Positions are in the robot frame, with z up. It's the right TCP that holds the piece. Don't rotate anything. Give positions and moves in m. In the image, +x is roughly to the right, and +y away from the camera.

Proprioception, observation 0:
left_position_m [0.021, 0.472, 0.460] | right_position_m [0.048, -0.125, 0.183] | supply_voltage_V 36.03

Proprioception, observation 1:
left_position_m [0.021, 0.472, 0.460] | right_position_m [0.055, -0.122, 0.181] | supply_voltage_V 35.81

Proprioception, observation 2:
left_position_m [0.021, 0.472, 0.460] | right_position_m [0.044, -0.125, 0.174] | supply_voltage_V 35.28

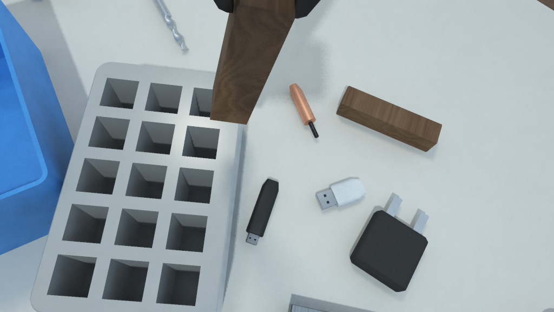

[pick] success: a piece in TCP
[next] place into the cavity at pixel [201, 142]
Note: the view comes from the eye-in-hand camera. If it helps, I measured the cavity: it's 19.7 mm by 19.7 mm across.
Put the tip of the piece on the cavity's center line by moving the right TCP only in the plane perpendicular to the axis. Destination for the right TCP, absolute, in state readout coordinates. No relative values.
[0.027, -0.125, 0.174]
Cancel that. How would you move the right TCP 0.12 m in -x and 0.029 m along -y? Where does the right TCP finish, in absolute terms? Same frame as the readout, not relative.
[-0.076, -0.154, 0.174]
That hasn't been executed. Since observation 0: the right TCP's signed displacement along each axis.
[-0.004, 0.000, -0.009]
